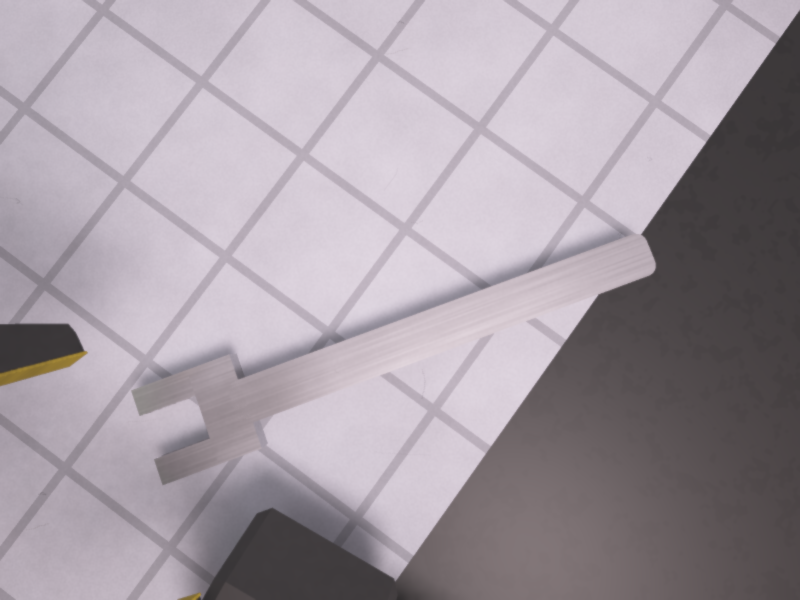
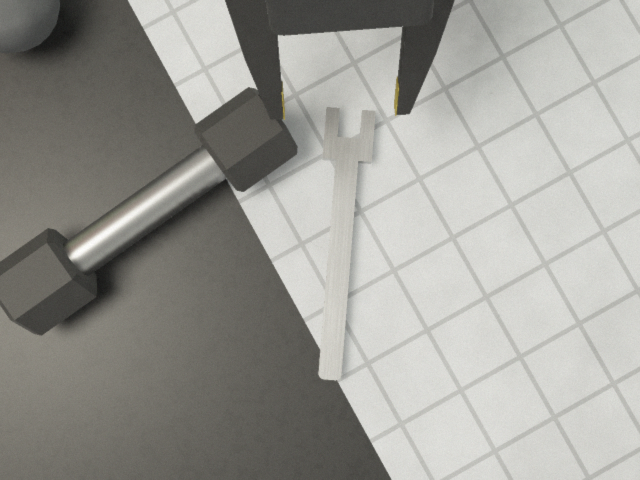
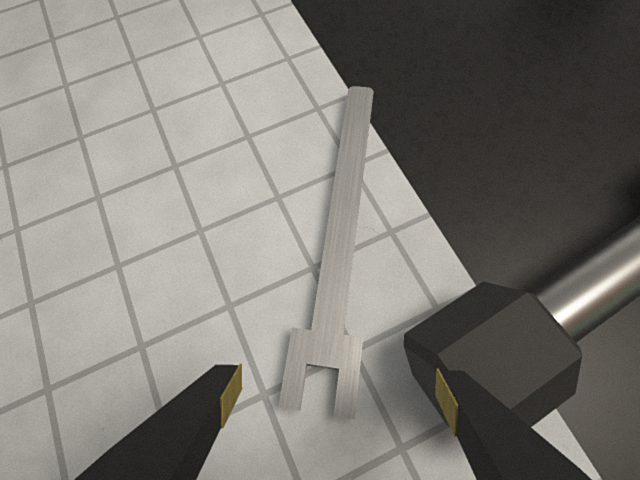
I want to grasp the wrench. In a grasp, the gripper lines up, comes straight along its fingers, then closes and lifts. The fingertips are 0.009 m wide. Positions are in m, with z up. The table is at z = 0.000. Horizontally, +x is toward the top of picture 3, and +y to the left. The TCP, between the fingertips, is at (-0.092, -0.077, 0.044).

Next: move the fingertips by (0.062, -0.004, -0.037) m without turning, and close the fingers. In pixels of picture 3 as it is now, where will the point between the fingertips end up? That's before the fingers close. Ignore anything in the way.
(344, 242)

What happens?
It's held firmly, and lifts cleanly.

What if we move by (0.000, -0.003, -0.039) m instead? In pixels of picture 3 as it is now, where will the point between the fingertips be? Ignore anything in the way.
(343, 386)

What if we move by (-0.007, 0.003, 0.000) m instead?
(329, 403)

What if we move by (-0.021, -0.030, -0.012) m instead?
(430, 448)

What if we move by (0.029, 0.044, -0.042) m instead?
(238, 317)
